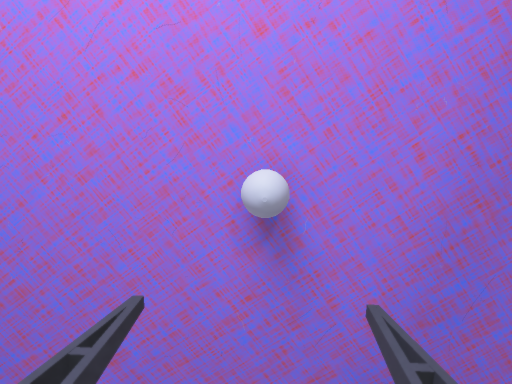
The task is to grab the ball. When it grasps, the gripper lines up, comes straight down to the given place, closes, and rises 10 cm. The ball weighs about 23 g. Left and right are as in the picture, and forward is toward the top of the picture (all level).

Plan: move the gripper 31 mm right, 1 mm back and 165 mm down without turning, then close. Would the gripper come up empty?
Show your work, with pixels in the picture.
Open fingertips: (257, 194) and (346, 196)
Their height above the table: 25 mm
Way in: a finger hits the ball at (256, 197).
Answer: Yes

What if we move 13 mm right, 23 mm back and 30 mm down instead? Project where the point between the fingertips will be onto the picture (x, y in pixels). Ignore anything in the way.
(286, 313)

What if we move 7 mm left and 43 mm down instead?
(243, 252)

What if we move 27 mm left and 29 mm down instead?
(195, 265)
